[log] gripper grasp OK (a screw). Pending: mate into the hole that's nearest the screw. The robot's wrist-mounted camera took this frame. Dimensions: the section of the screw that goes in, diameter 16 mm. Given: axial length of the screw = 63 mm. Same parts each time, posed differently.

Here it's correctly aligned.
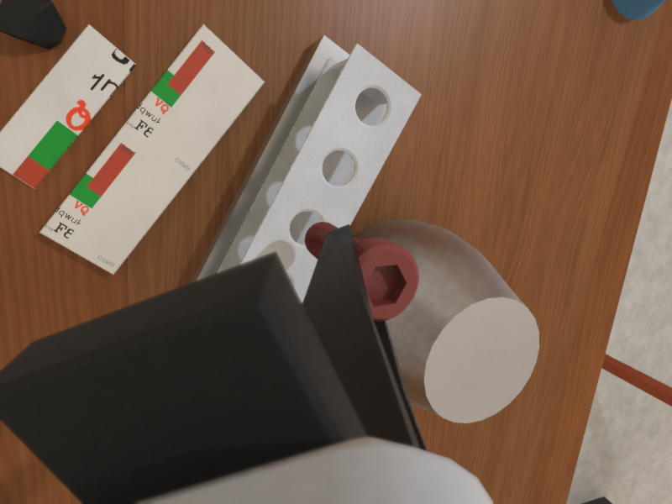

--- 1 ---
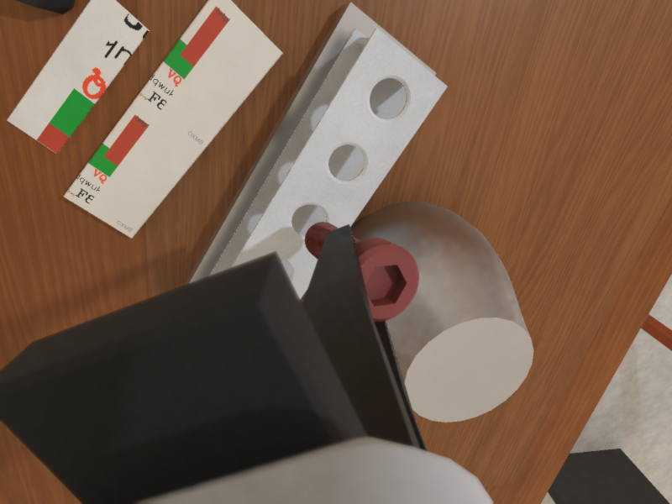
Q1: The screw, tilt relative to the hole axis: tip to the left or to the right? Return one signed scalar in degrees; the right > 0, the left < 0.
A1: -12.0
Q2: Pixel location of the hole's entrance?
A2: (309, 221)

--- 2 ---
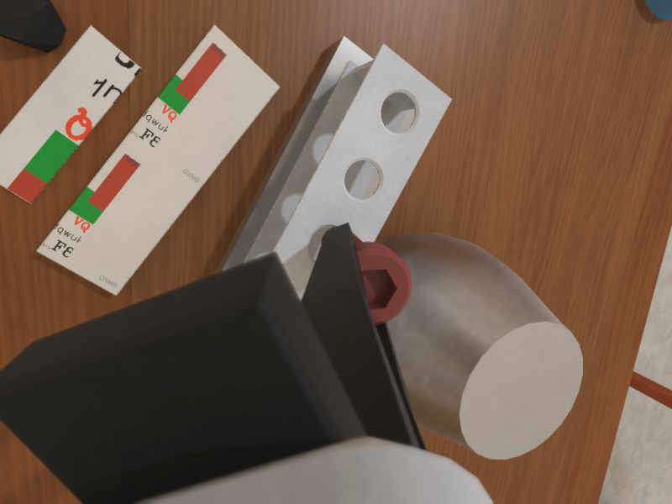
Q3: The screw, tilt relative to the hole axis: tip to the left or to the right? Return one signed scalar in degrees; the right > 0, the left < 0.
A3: 10.0
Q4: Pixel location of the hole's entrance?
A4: (327, 246)

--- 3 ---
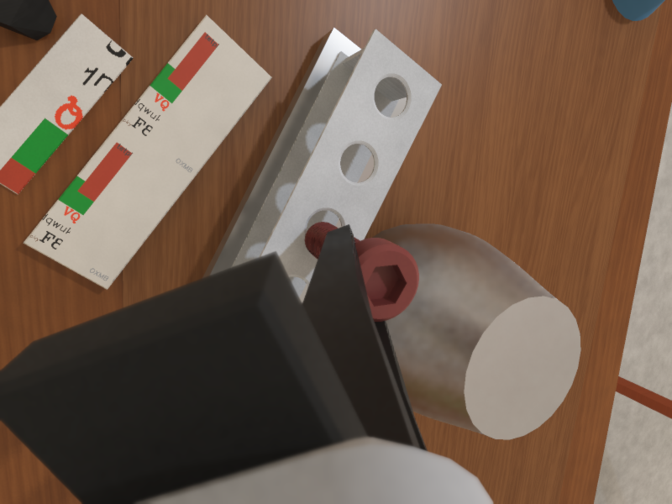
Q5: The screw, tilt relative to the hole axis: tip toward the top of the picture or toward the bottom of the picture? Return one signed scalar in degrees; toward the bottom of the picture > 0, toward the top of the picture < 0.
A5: -4.4
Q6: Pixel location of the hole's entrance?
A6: (325, 229)
